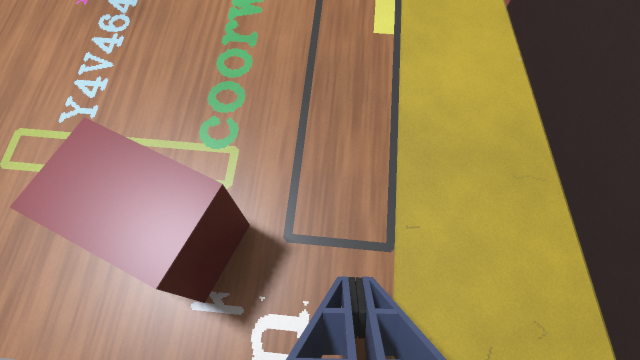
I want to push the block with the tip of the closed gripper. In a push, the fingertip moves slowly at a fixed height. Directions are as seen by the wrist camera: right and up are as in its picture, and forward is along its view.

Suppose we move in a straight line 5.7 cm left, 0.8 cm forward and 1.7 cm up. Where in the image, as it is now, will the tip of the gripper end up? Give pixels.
(199, 237)

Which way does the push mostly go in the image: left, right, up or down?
left

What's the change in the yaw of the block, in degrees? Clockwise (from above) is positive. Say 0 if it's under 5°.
0
